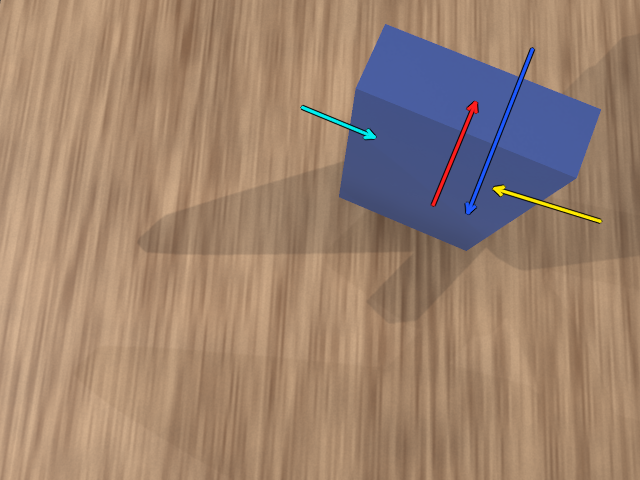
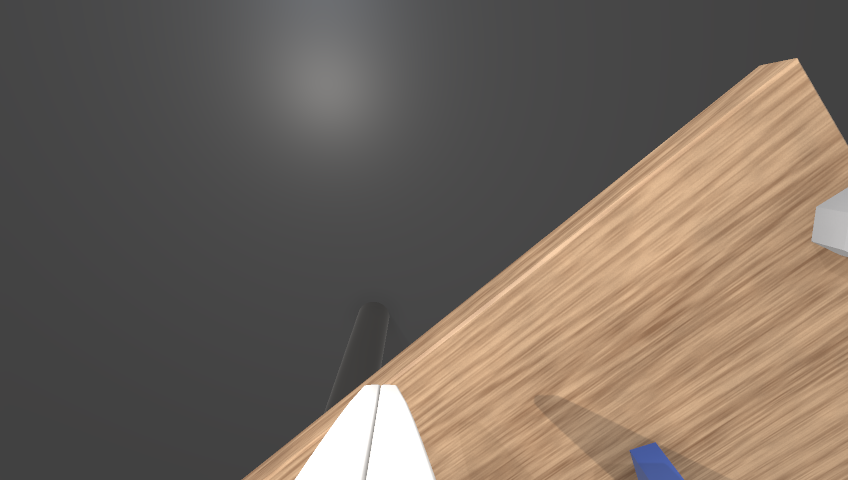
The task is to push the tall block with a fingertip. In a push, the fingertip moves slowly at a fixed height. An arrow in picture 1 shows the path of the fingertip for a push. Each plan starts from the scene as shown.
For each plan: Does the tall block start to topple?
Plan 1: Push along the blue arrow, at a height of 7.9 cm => Yes.
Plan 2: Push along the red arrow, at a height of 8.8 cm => Yes.
